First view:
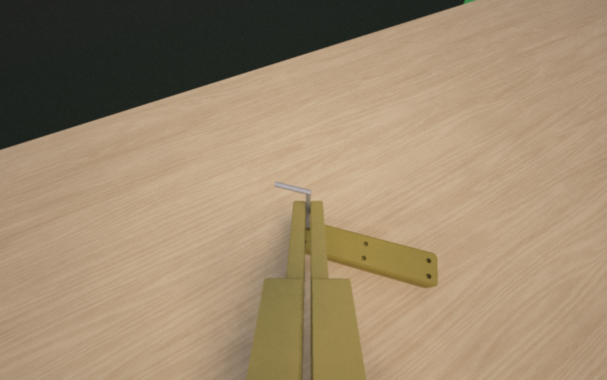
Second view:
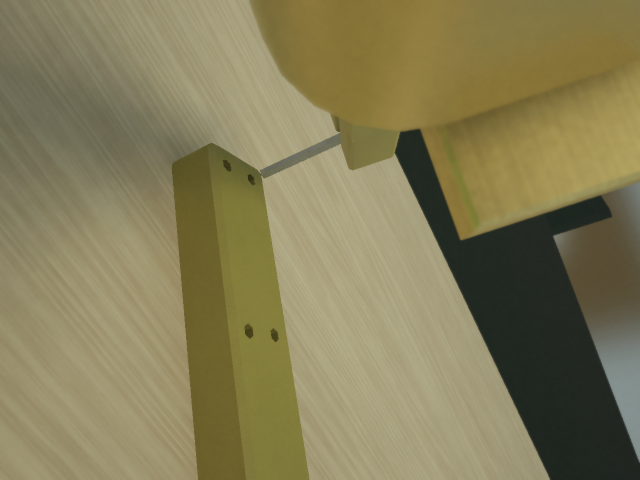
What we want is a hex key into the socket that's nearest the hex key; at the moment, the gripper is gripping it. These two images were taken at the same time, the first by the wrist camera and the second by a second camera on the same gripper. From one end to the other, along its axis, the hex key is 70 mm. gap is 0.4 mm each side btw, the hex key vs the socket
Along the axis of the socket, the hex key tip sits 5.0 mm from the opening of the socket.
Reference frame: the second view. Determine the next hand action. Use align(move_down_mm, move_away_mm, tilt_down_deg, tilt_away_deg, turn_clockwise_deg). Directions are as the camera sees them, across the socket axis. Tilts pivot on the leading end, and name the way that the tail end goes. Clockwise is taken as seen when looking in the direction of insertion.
align(0.0, 0.0, 0, 0, 0)

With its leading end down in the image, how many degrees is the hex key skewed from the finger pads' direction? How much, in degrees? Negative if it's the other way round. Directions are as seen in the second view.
-1
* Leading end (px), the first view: (308, 226)
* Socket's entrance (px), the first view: (308, 228)
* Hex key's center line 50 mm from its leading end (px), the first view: (308, 203)
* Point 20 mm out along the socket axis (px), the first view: (307, 220)
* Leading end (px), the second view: (262, 174)
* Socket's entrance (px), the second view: (251, 179)
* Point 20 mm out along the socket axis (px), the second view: (298, 157)
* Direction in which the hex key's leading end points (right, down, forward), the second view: [-0.86, 0.32, 0.40]
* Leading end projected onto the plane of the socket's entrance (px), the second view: (251, 179)
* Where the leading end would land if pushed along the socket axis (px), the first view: (308, 228)
